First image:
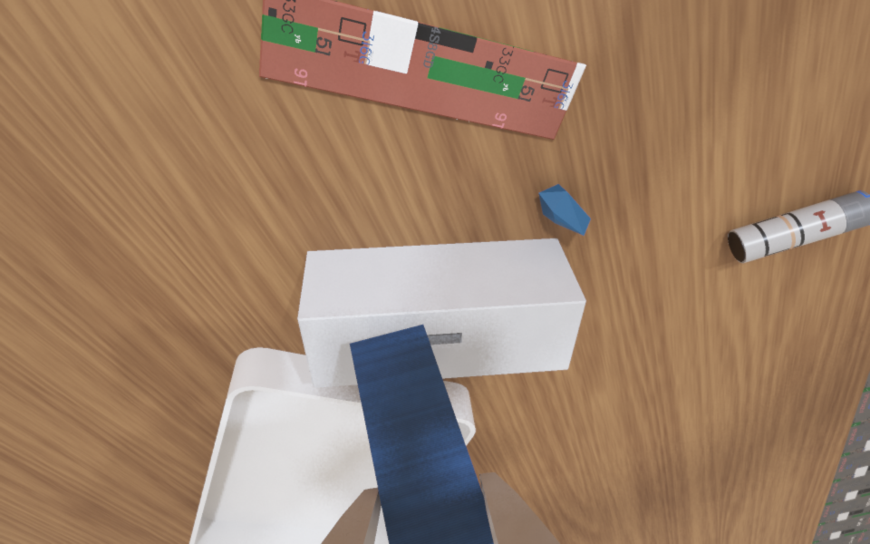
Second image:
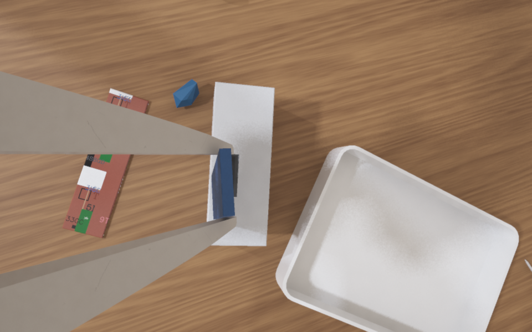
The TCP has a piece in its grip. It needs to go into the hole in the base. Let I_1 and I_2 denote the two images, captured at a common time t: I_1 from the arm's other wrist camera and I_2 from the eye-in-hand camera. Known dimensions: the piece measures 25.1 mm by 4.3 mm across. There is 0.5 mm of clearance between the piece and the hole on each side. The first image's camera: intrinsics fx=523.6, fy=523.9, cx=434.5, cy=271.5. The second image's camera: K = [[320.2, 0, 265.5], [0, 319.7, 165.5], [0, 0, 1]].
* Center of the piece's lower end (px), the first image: (387, 337)
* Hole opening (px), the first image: (425, 340)
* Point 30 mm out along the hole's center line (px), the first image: (433, 410)
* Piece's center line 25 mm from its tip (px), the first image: (404, 398)
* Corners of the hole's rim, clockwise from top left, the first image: (388, 337), (462, 332), (461, 342), (389, 347)
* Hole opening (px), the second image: (233, 175)
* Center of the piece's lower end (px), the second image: (216, 197)
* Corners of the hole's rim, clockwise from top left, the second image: (230, 153), (239, 154), (236, 197), (227, 196)
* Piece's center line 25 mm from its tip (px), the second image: (218, 193)
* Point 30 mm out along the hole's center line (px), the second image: (238, 176)
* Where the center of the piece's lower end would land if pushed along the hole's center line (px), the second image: (215, 196)
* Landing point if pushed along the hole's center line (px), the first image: (387, 322)
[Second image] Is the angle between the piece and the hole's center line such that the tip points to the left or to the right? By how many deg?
1° left
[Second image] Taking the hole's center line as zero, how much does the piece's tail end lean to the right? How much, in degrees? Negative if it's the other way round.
1
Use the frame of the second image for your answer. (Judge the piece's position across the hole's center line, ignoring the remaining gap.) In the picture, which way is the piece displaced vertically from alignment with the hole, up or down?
Down
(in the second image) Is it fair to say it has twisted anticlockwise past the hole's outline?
Yes
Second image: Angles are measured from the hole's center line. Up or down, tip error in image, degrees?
Down 10°
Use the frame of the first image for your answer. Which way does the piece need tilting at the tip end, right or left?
Right
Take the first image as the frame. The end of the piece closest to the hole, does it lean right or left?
It leans left.
